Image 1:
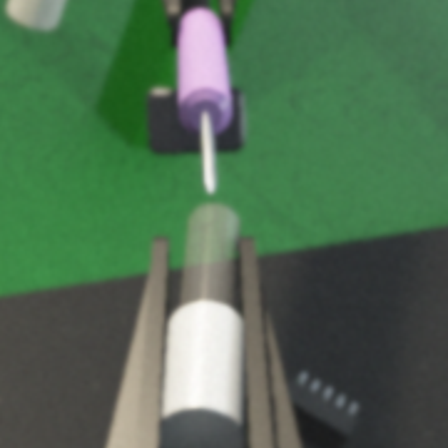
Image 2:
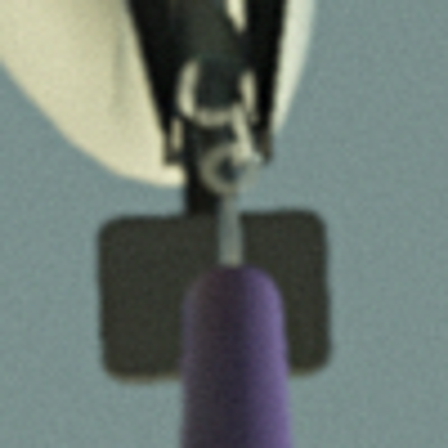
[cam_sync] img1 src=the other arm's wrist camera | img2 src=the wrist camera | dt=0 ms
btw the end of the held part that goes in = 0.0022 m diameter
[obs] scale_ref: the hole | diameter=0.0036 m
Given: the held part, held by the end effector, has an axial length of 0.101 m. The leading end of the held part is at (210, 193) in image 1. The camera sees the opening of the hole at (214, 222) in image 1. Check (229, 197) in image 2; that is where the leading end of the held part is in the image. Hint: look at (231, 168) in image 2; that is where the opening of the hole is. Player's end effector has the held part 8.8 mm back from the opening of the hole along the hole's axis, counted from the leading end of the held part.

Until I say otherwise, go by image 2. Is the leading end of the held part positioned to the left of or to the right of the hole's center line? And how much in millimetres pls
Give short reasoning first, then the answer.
Leading end at (229, 197), hole at (231, 168)
Gap along the axis ≈ 8.8 mm
Pushed straight in, it lands at (223, 168)
Its miss has a component of 7.4 px to the left
Scale that way ≈ 7.26 px/mm
Offset = 7.4 / 7.26 = 1.0 mm
Final answer: left, 1.0 mm

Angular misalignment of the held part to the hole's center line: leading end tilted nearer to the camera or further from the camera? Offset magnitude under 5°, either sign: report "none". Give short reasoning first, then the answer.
Leading end at (229, 197)
50 mm back along its center line: (233, 342)
If it were straight, that would be at (265, 397)
The difference has a component of 57.2 px nearer to the camera
At about 7.67 px/mm, that's 57.2 / 7.67 = 7.5 mm
Its back end leans asin(7.5 / 50) = 9° that way, so its leading end points further from the camera
Final answer: further

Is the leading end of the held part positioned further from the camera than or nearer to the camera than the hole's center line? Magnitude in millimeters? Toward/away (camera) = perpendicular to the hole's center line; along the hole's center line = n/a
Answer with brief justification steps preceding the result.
Leading end at (229, 197), hole at (231, 168)
Gap along the axis ≈ 8.8 mm
Pushed straight in, it lands at (223, 168)
Its miss has a component of 1.3 px nearer to the camera
Scale that way ≈ 6.57 px/mm
Offset = 1.3 / 6.57 = 0.2 mm
Final answer: nearer, 0.2 mm

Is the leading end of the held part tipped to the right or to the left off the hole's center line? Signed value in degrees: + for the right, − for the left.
3
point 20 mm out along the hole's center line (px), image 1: (218, 160)
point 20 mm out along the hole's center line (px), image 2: (244, 236)
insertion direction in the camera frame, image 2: [-0.07, -0.54, 0.84]
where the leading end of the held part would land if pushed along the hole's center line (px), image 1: (208, 222)
